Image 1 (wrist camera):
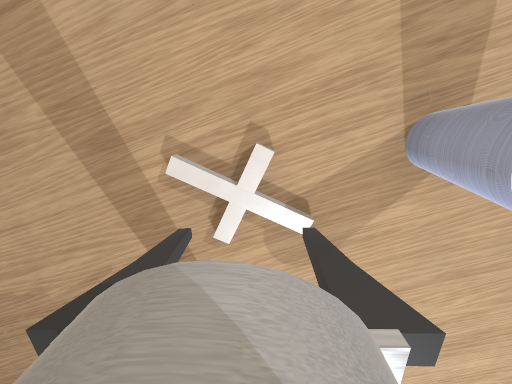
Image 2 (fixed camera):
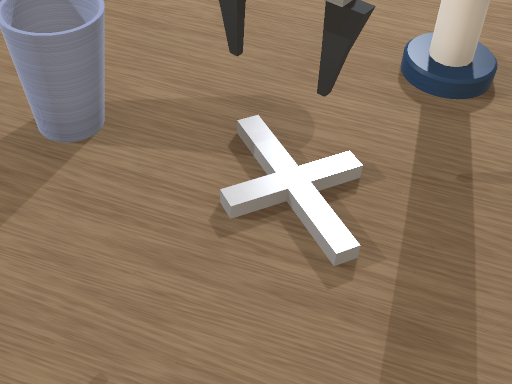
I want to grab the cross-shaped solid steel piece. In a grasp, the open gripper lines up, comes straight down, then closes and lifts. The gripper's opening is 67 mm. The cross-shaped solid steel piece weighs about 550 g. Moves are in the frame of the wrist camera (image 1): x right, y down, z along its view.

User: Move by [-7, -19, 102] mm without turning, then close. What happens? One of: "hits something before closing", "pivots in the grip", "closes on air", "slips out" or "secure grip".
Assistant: secure grip

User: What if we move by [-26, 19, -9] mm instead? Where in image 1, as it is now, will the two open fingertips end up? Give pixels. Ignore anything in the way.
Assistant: [140, 269] and [258, 269]

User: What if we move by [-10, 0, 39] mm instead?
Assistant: [194, 223] and [279, 222]
